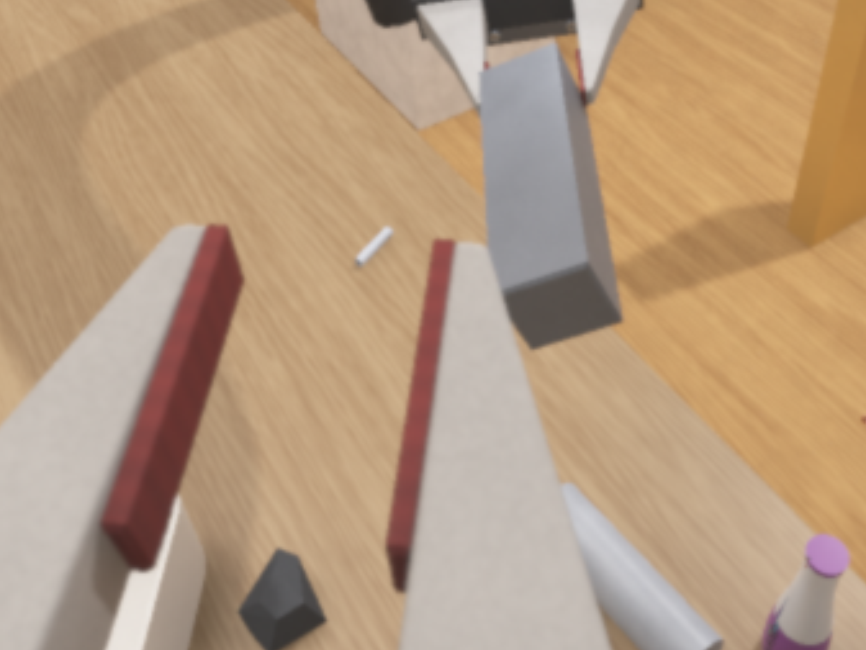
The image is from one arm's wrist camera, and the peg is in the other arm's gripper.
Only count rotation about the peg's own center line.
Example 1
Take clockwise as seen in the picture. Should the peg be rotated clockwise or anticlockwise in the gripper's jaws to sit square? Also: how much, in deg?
15° clockwise

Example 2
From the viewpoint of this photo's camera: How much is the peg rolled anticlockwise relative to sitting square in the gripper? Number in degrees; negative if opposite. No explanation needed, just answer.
15

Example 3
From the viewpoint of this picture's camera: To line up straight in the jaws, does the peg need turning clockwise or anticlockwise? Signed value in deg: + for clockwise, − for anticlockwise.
15
